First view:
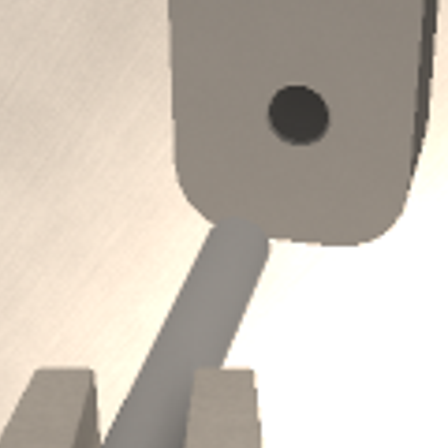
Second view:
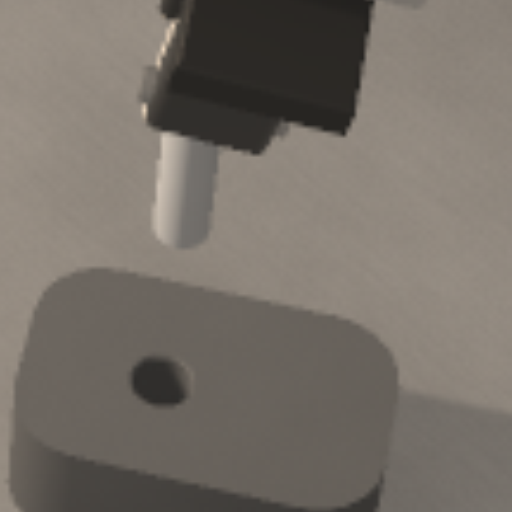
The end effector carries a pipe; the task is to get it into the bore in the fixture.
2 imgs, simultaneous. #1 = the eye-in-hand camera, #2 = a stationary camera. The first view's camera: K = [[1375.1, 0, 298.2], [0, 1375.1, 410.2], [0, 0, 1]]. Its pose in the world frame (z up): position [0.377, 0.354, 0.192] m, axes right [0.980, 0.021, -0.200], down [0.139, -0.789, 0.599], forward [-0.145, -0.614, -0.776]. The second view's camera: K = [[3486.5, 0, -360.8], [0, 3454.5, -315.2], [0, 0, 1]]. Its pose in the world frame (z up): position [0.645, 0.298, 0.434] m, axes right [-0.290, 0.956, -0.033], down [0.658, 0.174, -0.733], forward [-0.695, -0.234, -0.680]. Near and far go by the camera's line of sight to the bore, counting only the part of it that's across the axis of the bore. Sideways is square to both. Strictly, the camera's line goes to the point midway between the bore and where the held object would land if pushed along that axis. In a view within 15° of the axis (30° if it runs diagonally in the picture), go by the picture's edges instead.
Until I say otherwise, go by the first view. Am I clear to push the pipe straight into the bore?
Yes. It's lined up and straight, so slide it straight in.
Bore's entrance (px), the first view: (297, 115)
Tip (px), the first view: (238, 245)
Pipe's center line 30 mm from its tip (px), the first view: (168, 397)
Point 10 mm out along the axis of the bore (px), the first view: (282, 148)
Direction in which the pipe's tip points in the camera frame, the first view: [0.20, -0.60, 0.77]
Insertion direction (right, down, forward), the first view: [0.20, -0.60, 0.78]
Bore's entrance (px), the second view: (162, 380)
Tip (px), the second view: (181, 226)
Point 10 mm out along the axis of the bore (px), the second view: (167, 338)
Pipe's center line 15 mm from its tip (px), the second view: (189, 156)
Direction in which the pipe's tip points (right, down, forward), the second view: [0.03, 0.73, 0.68]
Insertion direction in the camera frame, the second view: [0.03, 0.73, 0.68]
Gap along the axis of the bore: 36 mm
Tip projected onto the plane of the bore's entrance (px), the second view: (163, 382)
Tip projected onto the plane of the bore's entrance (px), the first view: (299, 114)
